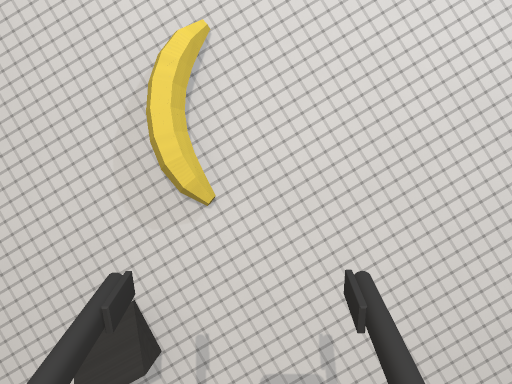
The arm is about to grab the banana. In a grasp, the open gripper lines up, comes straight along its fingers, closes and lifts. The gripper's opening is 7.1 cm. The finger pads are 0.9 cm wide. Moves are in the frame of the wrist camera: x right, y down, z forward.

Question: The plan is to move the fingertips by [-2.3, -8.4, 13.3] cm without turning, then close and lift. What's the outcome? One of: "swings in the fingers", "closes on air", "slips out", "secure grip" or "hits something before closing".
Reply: hits something before closing

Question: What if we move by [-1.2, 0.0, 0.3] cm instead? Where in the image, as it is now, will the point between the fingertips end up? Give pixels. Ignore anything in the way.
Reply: [203, 279]

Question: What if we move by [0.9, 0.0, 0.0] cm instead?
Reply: [264, 281]

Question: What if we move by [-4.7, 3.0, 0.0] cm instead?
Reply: [99, 369]
